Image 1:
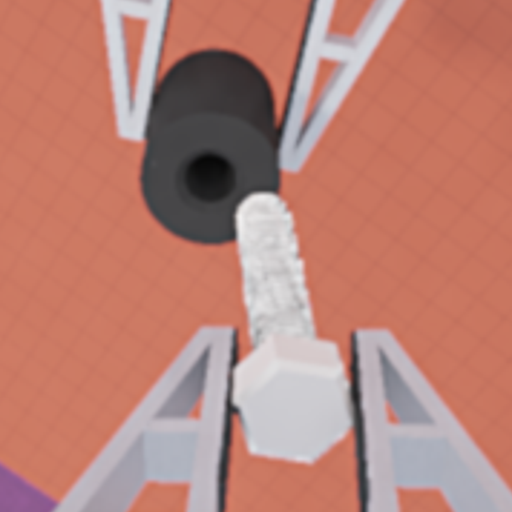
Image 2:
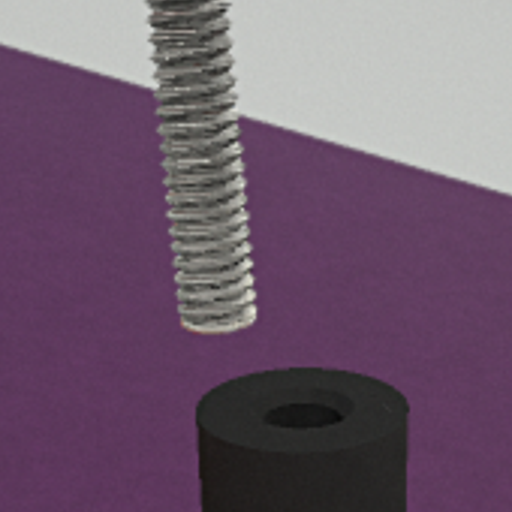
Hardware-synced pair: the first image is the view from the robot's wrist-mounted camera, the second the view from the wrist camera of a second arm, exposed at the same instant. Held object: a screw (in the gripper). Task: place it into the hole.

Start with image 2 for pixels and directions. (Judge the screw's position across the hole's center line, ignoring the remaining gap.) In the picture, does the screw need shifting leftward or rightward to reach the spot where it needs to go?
It needs shifting rightward.
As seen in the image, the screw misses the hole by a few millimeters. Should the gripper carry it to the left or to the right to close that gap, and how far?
To the right, 8.3 mm
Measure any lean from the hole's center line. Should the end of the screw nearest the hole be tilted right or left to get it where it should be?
left
